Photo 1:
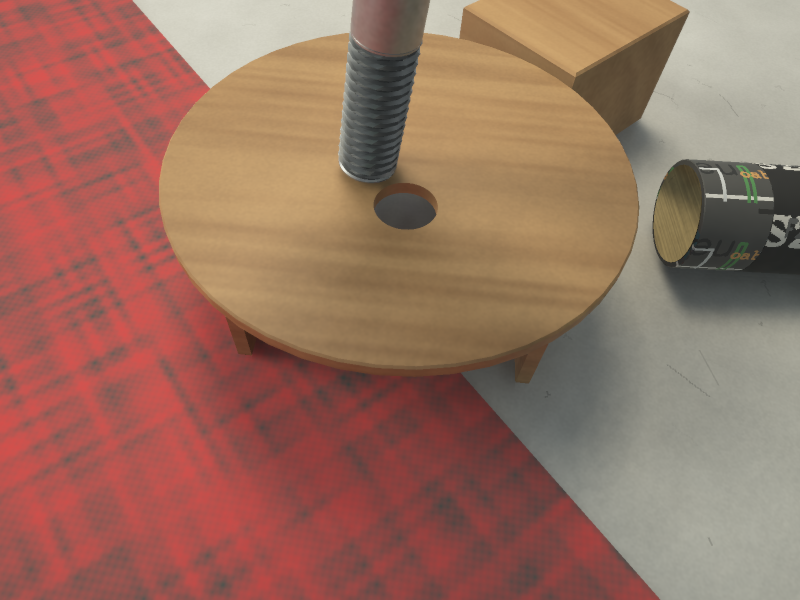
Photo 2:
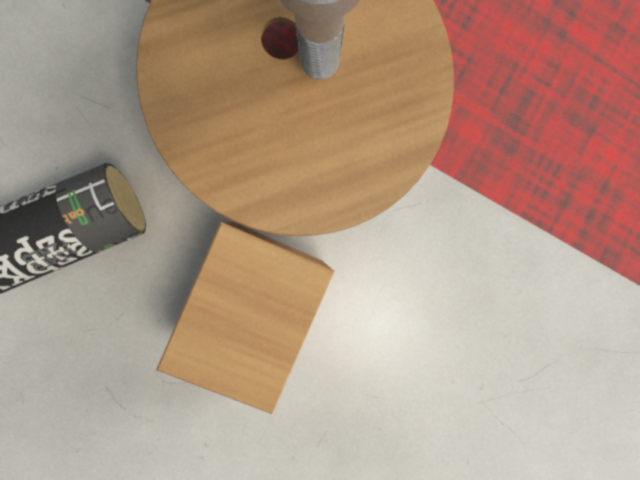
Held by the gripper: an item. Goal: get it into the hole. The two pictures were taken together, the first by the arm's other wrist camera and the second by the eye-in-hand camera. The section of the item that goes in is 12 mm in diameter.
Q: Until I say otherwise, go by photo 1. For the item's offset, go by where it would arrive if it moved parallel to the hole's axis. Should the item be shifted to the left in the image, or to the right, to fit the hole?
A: It should be shifted to the right.

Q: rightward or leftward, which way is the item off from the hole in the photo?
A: leftward

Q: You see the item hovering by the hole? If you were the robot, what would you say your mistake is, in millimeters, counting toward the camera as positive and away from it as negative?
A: -10.3 mm

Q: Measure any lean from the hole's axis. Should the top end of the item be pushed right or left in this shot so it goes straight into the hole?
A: Left.
